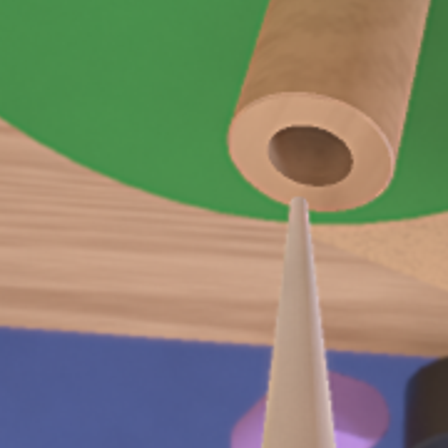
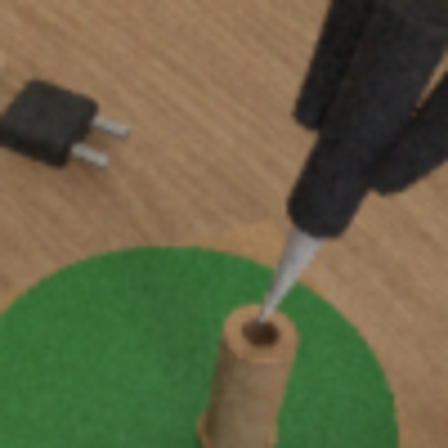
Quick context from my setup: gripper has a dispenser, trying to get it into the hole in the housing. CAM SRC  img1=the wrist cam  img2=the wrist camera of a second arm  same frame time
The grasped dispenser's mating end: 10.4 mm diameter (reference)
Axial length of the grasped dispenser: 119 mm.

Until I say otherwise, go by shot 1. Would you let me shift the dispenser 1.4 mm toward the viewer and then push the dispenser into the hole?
No. Tilt the dispenser's rear end 11 degrees to the left, pivoting on its tip. Then make that move, and push it straight in.
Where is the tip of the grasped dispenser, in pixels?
(298, 201)
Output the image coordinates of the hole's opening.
(310, 156)
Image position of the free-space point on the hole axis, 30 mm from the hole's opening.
(262, 337)
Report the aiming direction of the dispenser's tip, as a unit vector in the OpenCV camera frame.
[0.00, -0.80, 0.60]
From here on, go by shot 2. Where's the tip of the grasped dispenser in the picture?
(261, 319)
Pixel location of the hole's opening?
(261, 332)
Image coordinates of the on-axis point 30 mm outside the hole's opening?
(277, 260)
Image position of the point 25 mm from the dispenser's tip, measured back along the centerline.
(287, 269)
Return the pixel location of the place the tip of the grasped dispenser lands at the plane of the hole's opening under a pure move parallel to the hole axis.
(257, 334)
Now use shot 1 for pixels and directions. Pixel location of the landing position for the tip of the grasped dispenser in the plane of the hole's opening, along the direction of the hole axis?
(308, 163)
